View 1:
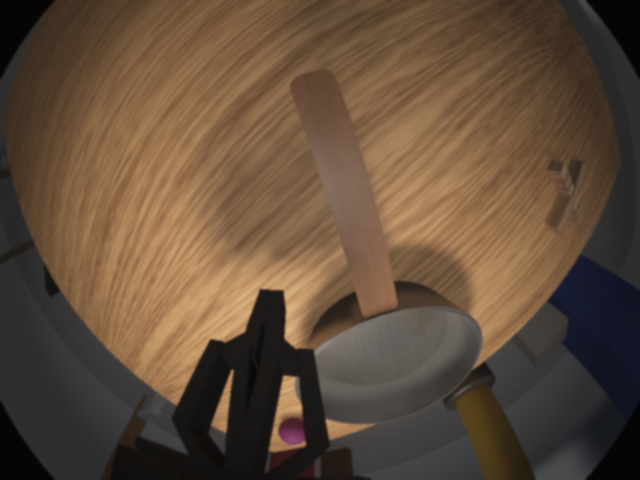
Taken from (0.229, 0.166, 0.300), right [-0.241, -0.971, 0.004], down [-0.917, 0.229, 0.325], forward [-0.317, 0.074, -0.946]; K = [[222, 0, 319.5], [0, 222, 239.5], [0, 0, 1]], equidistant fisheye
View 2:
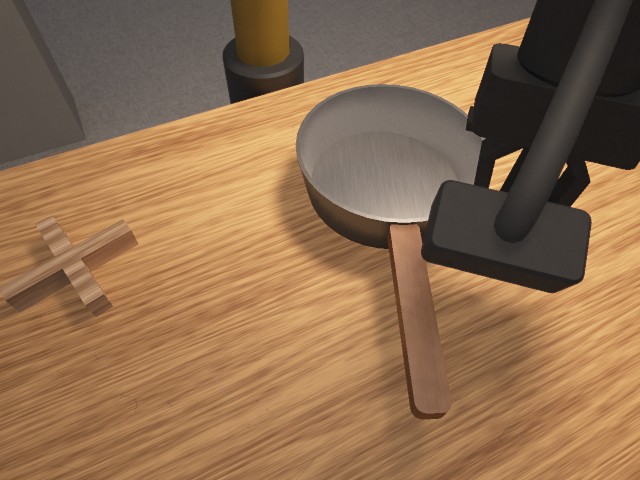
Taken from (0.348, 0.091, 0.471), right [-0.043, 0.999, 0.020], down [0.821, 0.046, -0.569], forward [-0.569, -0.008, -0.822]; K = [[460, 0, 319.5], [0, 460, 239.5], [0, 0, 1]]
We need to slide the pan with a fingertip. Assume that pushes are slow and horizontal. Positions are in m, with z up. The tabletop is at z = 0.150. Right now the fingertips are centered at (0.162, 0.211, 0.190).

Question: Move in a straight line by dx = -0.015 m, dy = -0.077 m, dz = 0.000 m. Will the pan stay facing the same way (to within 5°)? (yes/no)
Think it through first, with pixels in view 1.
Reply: The push goes from (273, 300) to (402, 292).
In view 1, it goes mostly right.
The center of mass is at (385, 350). Projected to the push's height, it's at (391, 369).
The push's line passes above the center of mass.
Pushing right, above the center of mass, turns it clockwise.
Answer: no

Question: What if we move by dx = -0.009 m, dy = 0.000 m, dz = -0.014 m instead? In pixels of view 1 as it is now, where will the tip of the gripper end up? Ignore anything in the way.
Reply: (281, 299)

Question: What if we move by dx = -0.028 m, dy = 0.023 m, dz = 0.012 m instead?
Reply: (253, 349)
